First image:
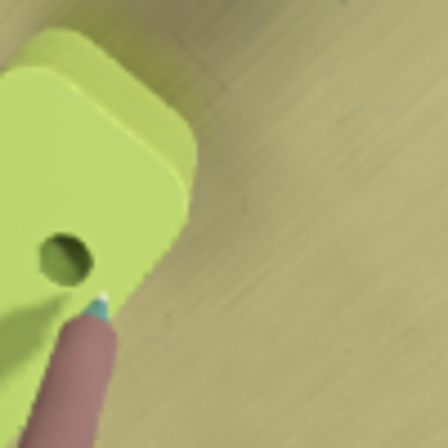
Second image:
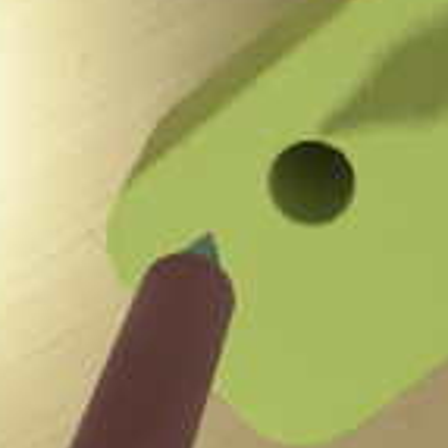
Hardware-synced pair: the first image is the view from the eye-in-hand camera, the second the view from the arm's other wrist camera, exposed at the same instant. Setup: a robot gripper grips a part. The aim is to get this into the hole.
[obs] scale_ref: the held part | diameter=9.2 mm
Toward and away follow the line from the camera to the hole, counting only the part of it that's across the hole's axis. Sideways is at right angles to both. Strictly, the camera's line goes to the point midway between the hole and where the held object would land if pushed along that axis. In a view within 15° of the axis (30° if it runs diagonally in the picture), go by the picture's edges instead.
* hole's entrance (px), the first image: (64, 261)
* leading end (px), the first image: (102, 295)
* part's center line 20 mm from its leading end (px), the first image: (86, 346)
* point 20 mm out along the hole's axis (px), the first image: (46, 305)
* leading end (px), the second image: (209, 236)
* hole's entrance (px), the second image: (312, 183)
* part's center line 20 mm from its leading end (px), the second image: (185, 302)
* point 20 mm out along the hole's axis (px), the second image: (299, 239)
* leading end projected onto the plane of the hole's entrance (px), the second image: (229, 181)
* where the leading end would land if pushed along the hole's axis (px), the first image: (115, 252)

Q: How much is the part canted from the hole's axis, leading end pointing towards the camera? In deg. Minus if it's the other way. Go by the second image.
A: 0

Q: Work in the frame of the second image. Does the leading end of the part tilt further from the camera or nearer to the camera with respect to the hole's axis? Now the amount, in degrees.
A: 0 degrees

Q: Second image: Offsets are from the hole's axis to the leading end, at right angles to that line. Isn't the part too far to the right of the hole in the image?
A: No

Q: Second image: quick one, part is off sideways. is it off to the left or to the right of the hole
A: to the left
